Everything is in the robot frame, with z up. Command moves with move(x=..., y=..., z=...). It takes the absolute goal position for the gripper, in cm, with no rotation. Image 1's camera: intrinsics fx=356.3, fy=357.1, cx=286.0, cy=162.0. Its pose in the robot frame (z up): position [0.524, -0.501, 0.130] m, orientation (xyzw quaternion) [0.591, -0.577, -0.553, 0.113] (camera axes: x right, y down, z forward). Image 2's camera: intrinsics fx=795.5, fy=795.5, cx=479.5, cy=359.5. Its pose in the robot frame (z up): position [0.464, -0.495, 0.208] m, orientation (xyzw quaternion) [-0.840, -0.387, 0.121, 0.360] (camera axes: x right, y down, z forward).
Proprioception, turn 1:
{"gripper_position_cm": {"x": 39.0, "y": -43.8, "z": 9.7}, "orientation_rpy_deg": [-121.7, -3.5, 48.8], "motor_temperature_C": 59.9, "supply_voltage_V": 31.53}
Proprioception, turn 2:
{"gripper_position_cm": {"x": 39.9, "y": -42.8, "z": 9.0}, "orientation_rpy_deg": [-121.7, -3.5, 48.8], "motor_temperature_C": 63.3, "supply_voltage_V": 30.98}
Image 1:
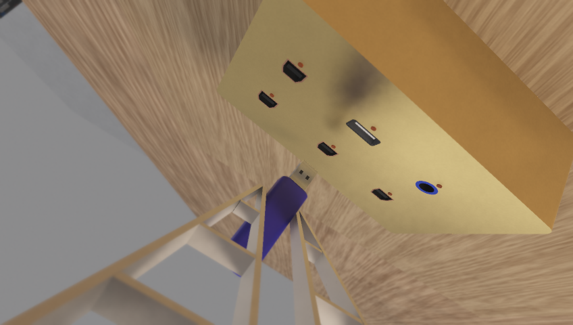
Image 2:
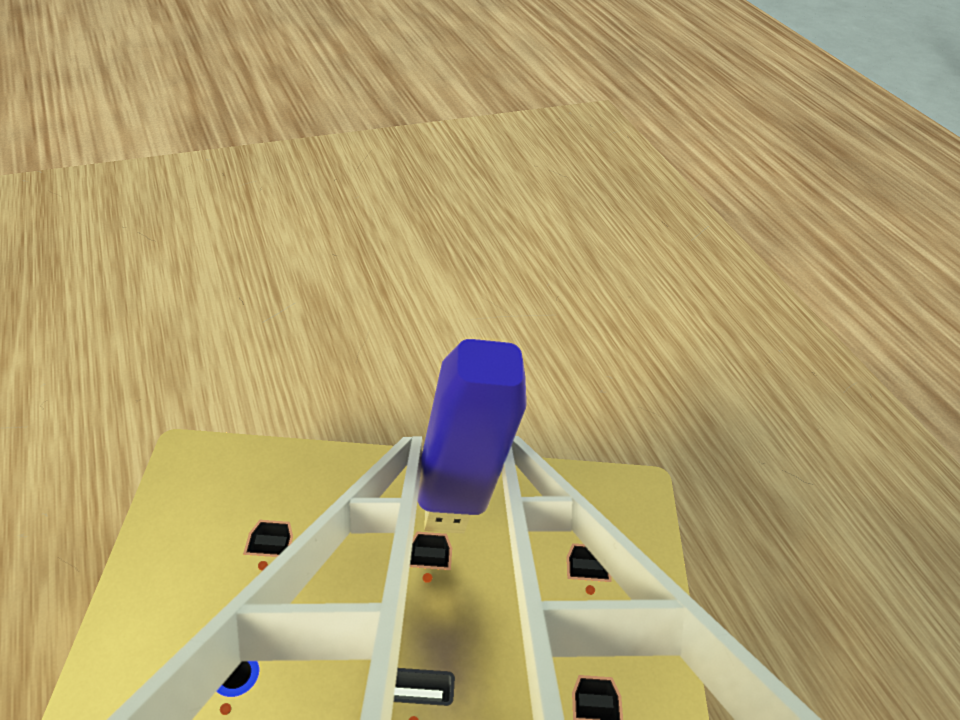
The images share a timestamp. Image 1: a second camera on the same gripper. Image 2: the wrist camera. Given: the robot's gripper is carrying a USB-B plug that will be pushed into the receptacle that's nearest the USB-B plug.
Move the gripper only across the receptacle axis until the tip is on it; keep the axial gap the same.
move(x=39.8, y=-43.0, z=9.0)

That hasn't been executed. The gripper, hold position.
move(x=39.9, y=-42.8, z=9.0)

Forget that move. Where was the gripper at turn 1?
{"x": 39.0, "y": -43.8, "z": 9.7}

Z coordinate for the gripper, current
9.0
